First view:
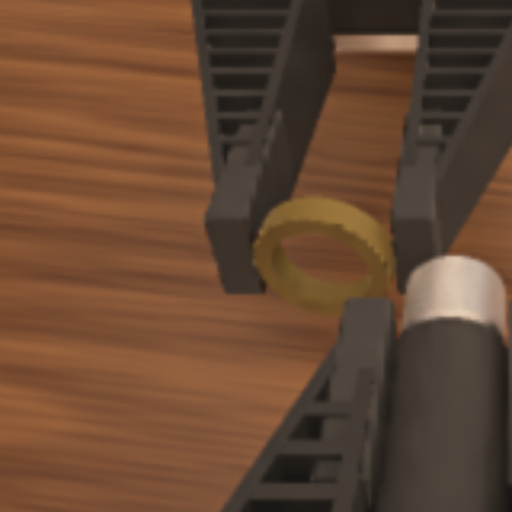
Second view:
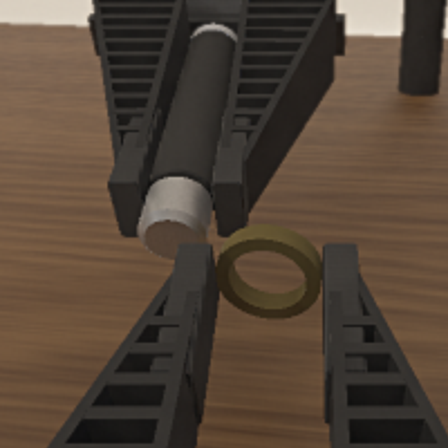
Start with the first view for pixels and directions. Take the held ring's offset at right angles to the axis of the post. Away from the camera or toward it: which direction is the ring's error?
Away from the camera.
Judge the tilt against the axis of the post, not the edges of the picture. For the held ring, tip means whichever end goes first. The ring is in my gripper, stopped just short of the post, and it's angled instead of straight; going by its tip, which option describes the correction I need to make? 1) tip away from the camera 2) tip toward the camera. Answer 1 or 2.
2
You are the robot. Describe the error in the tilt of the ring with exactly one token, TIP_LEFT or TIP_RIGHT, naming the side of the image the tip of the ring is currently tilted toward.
TIP_LEFT
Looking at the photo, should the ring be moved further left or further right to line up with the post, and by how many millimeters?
Further right, 25.3 mm
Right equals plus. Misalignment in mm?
-25.3 mm
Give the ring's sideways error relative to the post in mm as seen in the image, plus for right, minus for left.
-25.3 mm
